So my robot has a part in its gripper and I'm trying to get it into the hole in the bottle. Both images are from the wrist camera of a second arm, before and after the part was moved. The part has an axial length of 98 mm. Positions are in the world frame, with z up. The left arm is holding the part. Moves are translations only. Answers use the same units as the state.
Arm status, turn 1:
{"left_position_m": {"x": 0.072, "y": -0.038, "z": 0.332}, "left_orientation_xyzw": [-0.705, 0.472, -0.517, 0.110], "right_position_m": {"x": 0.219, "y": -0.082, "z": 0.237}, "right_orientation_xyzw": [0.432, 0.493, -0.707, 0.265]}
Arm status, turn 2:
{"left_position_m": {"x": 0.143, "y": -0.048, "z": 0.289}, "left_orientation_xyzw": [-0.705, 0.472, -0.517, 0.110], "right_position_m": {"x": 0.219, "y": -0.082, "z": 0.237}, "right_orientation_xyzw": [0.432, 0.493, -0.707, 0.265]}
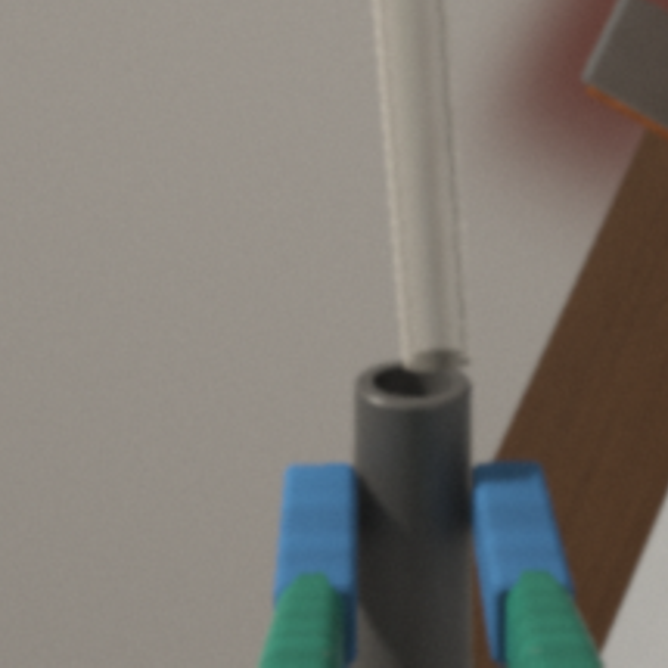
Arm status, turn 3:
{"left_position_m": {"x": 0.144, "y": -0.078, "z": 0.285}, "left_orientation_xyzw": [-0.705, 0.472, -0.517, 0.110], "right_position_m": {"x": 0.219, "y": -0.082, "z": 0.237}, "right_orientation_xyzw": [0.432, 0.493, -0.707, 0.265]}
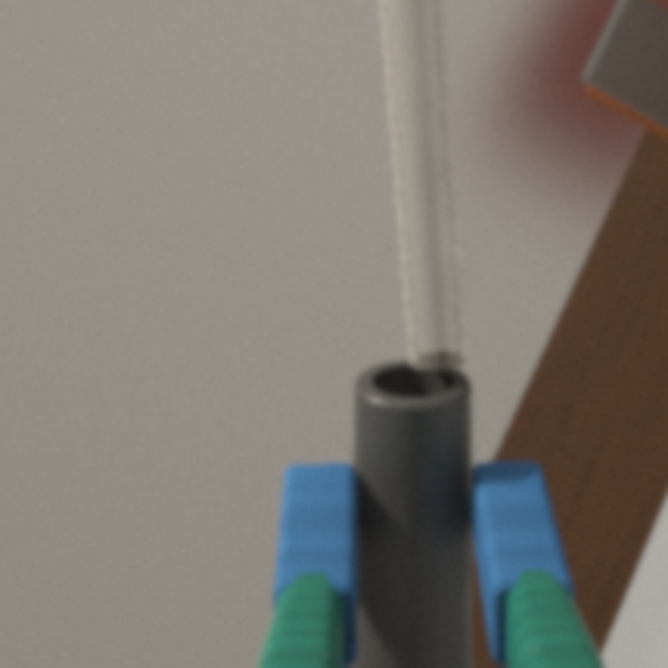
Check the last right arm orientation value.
[0.432, 0.493, -0.707, 0.265]
